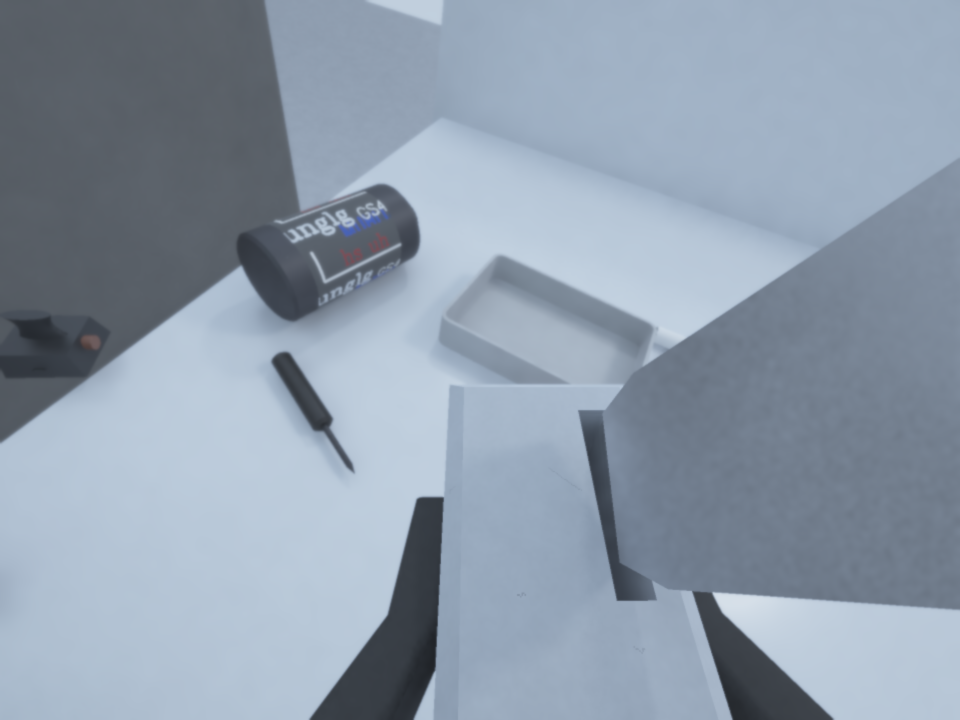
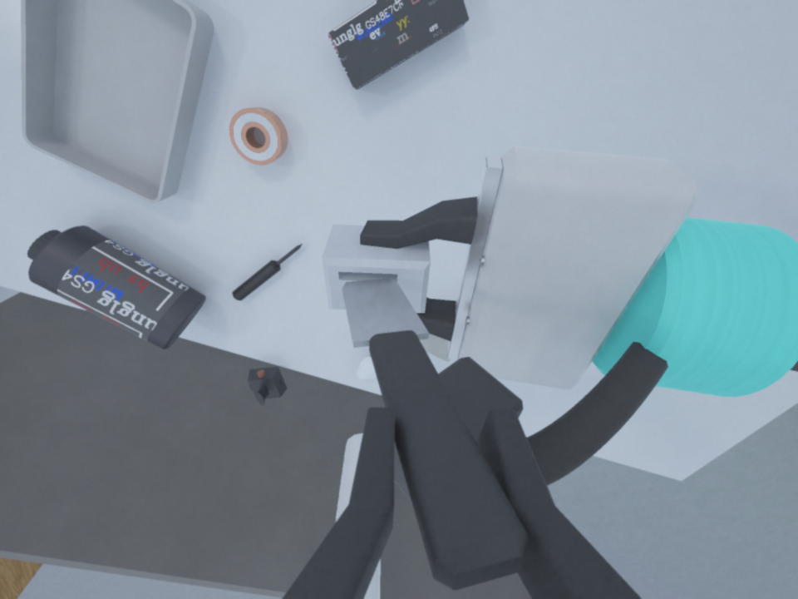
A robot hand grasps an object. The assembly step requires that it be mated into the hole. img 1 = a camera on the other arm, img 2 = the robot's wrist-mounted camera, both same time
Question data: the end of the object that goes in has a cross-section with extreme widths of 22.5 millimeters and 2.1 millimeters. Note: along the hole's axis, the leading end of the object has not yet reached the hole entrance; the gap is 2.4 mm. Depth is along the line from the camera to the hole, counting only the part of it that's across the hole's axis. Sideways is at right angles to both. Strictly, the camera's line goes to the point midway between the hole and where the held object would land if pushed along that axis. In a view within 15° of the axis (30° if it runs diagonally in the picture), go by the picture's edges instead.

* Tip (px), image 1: (614, 482)
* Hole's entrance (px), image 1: (611, 490)
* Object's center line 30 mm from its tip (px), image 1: (898, 395)
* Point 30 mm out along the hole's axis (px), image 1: (717, 317)
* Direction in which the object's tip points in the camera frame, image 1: [-0.29, 0.43, 0.86]
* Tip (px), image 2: (367, 281)
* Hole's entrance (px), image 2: (368, 277)
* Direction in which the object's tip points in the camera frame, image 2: [-0.23, -0.41, 0.88]
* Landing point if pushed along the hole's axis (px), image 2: (368, 277)
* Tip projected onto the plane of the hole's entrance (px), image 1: (609, 490)
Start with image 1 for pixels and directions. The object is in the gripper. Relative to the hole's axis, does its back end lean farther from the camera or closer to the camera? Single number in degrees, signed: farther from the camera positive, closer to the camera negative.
-1
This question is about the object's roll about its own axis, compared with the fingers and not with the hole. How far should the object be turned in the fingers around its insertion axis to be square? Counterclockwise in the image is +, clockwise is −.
-2°
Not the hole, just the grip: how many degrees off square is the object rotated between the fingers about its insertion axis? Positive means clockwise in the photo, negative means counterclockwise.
-2°
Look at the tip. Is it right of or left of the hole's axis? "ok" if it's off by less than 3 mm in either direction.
ok
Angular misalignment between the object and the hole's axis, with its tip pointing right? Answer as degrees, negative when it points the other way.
-22
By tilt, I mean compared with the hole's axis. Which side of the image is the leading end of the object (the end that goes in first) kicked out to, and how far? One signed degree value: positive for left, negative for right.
22°
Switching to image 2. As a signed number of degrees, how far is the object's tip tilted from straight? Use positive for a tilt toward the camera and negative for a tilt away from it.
-18°
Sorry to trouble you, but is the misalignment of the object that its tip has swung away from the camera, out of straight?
Yes
